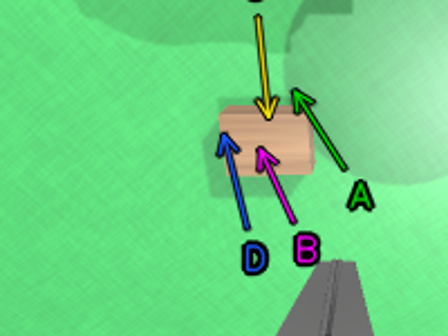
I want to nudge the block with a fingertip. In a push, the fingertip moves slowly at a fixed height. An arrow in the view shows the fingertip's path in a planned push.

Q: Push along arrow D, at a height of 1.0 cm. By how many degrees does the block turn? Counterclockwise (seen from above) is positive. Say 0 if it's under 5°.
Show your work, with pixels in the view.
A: The push goes from (247, 228) to (224, 135).
In the view, it goes mostly up.
The center of mass is at (269, 140).
The push's line passes left of the center of mass.
Pushing up, left of the center of mass, turns it clockwise.
Answer: -41
